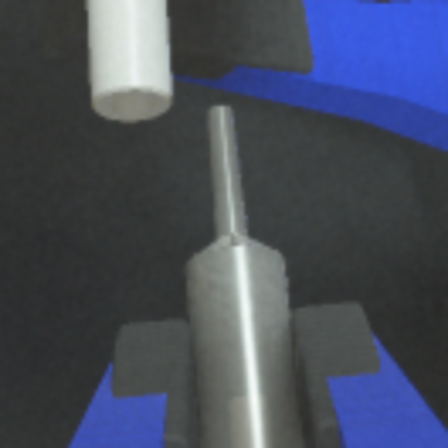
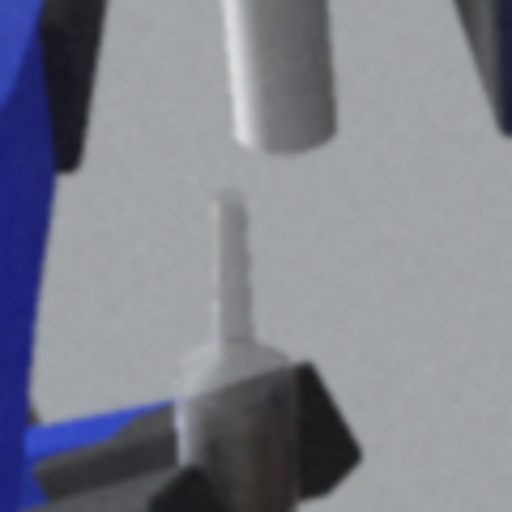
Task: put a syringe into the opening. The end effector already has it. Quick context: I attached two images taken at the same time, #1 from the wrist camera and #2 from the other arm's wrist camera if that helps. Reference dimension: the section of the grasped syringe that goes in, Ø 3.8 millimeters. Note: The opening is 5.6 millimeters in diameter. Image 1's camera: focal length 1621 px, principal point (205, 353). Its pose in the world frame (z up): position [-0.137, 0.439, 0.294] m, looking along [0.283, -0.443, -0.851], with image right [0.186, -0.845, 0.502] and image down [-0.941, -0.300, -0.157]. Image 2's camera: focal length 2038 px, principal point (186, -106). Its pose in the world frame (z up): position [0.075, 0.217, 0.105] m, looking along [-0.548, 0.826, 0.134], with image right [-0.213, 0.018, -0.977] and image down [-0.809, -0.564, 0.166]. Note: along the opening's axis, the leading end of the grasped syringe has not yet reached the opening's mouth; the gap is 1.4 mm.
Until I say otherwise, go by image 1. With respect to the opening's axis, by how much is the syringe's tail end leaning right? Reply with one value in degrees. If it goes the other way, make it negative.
1
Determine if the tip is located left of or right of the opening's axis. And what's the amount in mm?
Right, 10.6 mm
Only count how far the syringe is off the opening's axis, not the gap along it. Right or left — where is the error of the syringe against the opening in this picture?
Right
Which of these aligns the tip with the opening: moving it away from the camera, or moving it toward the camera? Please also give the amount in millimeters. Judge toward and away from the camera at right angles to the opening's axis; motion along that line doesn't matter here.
Away, 0.1 mm
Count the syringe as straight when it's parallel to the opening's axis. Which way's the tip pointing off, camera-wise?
Away from the camera.
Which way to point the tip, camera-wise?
Toward the camera.
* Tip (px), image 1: (219, 111)
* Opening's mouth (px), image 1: (132, 105)
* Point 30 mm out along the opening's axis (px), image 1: (144, 343)
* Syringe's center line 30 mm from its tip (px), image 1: (242, 345)
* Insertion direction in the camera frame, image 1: [-0.06, -0.96, 0.27]
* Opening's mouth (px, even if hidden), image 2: (287, 132)
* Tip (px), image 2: (229, 196)
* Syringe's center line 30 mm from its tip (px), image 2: (238, 459)
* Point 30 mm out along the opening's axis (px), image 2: (310, 391)
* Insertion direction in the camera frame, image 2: [-0.09, -0.93, -0.36]
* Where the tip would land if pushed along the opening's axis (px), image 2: (228, 182)
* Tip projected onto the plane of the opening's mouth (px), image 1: (219, 100)
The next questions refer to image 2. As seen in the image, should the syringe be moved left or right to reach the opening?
Right
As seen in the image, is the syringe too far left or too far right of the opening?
Too far left
